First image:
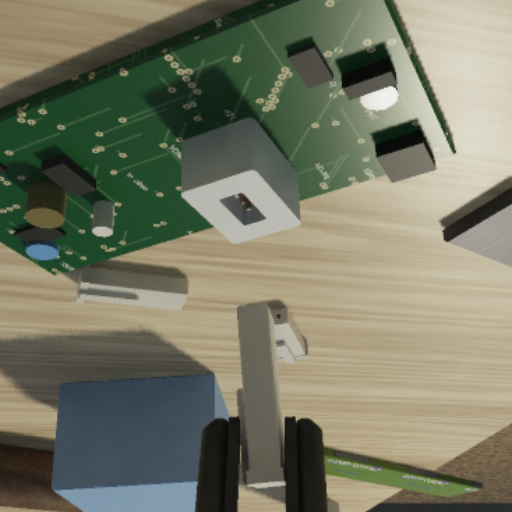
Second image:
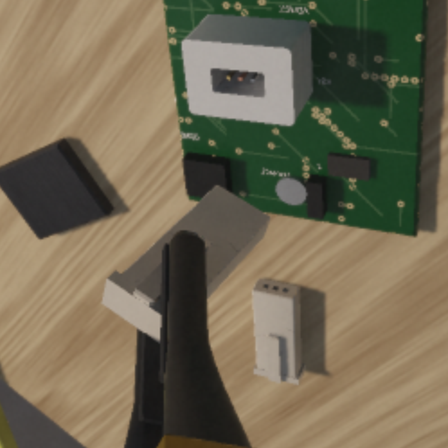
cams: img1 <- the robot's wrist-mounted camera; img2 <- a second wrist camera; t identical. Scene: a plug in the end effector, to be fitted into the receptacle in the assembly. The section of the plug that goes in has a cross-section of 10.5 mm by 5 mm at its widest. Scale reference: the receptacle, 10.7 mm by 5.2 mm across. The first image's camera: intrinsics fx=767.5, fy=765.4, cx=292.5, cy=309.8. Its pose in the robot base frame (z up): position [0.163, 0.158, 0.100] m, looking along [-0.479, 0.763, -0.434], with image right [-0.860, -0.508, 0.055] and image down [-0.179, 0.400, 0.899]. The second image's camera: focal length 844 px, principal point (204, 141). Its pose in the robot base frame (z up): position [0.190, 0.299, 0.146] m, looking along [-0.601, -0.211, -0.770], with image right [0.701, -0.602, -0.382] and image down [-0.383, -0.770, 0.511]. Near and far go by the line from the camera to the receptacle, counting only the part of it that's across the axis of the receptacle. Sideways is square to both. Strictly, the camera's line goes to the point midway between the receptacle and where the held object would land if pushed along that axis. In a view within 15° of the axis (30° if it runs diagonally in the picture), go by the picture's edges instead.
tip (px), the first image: (255, 312)
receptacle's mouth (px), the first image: (243, 209)
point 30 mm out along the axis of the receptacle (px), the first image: (247, 349)
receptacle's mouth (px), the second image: (237, 82)
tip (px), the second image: (240, 210)
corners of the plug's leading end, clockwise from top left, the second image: (217, 183), (272, 216), (264, 237), (210, 204)
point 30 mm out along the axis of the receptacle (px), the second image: (172, 168)
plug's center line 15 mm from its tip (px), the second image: (190, 261)
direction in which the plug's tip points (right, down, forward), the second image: [0.53, -0.45, 0.71]
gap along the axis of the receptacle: 28.8 mm
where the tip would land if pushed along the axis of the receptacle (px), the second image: (294, 122)
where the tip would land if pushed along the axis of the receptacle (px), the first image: (250, 170)
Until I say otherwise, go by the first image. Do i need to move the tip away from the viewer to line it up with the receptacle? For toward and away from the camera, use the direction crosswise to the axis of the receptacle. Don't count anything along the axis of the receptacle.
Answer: yes
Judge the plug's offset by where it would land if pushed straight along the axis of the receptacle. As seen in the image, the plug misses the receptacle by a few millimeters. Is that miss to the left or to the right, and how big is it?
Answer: To the right, 1.6 mm
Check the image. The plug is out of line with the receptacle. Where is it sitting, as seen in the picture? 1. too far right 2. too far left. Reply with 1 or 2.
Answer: 1
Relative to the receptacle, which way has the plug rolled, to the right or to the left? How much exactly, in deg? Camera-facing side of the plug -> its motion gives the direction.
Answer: 19 degrees right
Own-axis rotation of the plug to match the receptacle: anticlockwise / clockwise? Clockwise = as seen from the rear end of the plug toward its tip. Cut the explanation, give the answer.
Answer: anticlockwise
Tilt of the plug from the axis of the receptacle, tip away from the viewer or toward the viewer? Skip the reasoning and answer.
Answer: toward
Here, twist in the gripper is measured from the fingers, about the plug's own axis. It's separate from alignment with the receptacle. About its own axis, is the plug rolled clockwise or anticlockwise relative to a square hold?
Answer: anticlockwise
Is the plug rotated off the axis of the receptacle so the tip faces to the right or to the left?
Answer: left
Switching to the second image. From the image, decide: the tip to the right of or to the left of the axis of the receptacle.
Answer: right
